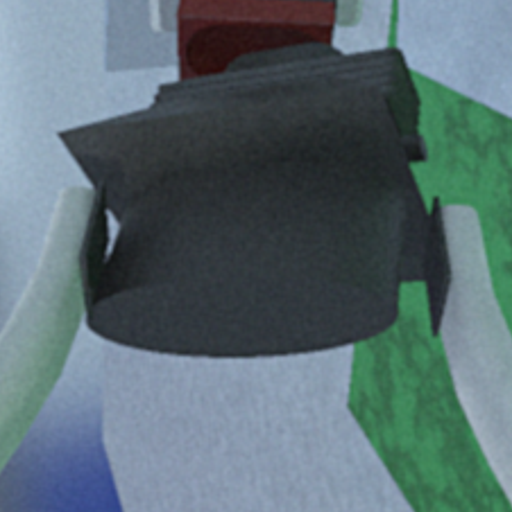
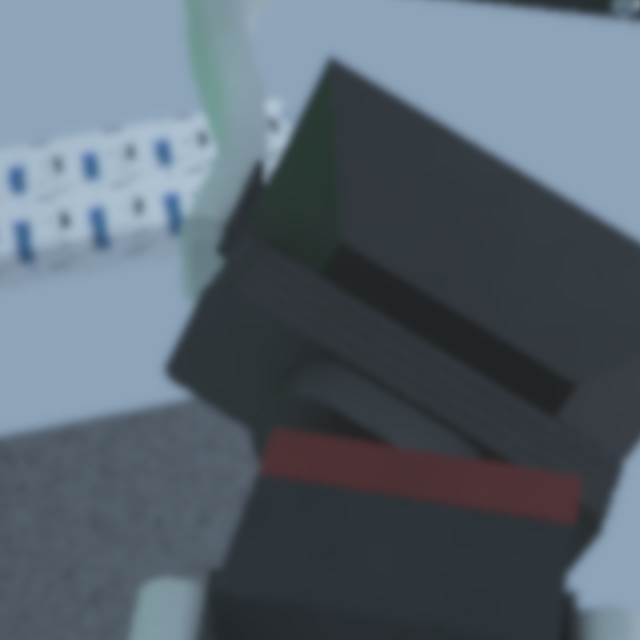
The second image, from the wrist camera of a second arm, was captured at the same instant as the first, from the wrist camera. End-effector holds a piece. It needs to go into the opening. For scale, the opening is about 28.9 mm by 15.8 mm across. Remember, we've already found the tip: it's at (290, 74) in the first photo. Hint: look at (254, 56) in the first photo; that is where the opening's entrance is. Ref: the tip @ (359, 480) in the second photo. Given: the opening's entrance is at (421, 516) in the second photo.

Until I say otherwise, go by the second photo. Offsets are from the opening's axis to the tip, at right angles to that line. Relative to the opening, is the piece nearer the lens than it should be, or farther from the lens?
Farther

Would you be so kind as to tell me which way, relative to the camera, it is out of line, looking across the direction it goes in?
Away from the camera
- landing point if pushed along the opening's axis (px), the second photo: (350, 508)

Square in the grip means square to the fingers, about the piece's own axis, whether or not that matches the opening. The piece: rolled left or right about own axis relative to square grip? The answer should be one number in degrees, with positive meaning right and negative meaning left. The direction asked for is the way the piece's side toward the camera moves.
+23

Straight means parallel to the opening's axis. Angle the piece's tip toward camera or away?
away

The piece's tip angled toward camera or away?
toward

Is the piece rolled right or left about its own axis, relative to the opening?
right
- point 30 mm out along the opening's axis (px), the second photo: (463, 347)

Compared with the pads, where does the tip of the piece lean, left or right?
left
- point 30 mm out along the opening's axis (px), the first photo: (245, 159)
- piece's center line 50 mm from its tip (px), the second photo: (482, 260)
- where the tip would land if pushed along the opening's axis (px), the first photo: (291, 60)
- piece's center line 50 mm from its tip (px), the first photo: (241, 281)
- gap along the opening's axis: 4.6 mm
